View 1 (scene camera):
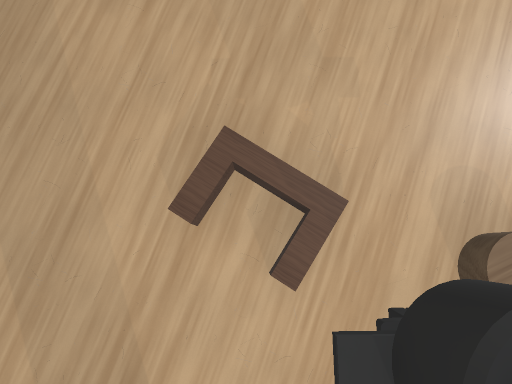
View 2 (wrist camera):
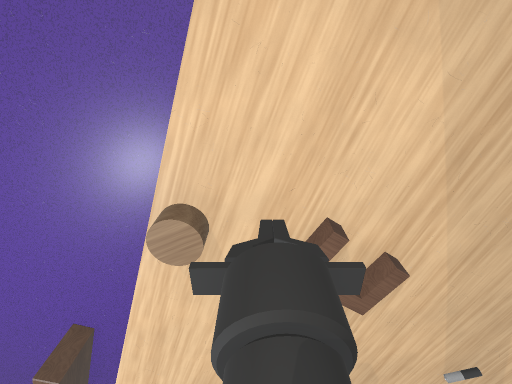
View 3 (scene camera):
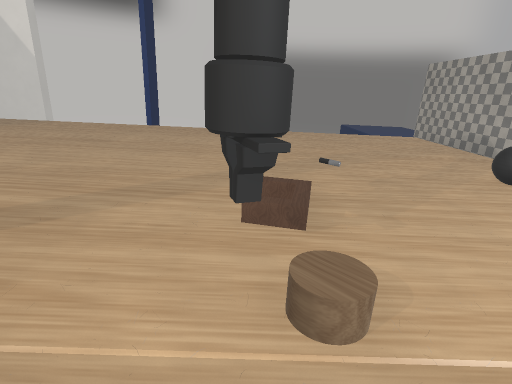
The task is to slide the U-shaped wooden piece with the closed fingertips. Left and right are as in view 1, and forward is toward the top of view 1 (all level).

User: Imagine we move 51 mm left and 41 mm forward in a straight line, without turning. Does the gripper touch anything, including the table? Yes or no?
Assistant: No
